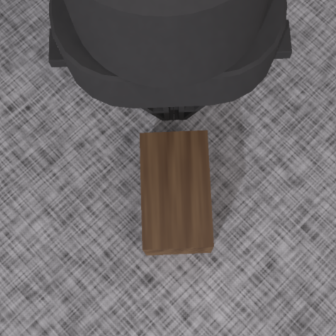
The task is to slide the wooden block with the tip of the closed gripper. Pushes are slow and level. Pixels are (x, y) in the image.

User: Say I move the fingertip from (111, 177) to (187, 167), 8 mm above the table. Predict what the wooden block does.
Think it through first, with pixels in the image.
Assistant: In the image, it goes mostly right.
The center of mass is at (176, 194).
The push's line passes above the center of mass.
Pushing right, above the center of mass, turns it clockwise.
Answer: It slides, and turns clockwise by about 50° (seen from above).
